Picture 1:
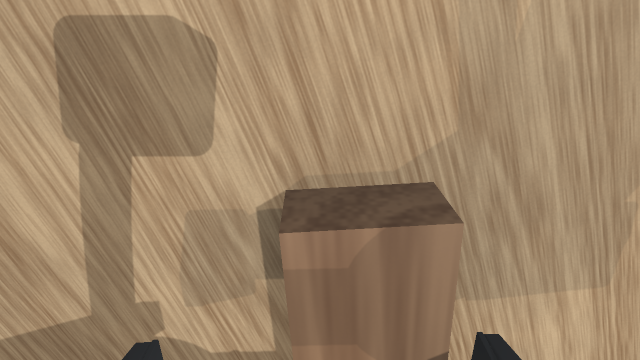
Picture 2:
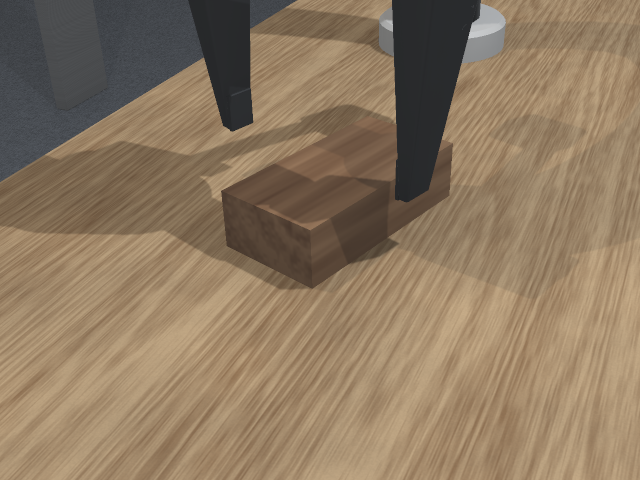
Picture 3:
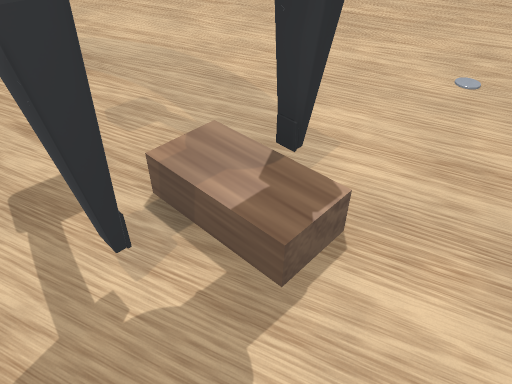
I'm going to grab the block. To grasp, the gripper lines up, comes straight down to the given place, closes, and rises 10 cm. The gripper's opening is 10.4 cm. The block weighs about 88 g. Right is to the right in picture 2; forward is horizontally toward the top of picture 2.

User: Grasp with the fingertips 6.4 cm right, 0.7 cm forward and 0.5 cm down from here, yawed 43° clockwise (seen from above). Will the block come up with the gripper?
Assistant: No.
